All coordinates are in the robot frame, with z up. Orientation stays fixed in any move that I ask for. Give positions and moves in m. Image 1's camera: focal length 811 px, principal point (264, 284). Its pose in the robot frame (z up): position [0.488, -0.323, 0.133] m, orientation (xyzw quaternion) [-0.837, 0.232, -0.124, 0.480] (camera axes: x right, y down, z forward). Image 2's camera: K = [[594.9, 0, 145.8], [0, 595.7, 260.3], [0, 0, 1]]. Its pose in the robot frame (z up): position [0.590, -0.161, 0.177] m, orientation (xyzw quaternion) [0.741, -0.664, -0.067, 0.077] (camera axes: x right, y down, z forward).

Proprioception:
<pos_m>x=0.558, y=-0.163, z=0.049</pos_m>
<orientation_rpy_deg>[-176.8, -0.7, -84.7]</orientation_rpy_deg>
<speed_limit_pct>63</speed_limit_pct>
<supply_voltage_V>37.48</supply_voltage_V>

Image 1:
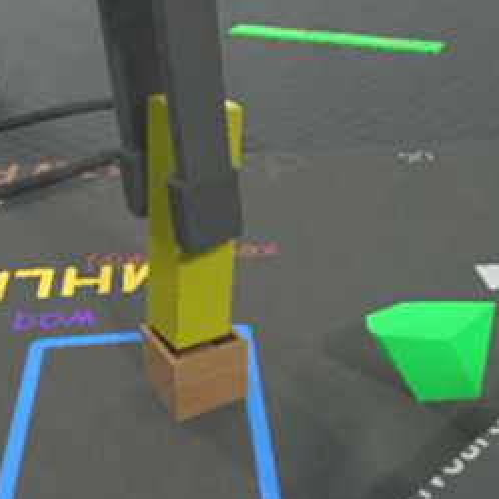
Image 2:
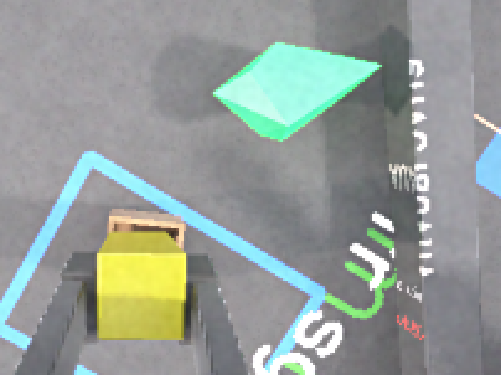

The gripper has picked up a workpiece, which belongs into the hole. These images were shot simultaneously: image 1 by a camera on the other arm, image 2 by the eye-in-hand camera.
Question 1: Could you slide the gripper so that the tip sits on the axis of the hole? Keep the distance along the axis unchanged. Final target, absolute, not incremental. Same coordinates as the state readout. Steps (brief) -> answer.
Now at x=0.558, y=-0.163, z=0.049
Move by x=0.001, y=-0.001, z=0.000
x: 0.558 + 0.001 = 0.559
y: -0.163 - 0.001 = -0.164
z: 0.049 + 0.000 = 0.049
So: x=0.559, y=-0.164, z=0.049

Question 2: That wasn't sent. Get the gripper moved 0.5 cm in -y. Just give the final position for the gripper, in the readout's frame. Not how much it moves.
x=0.558, y=-0.168, z=0.049
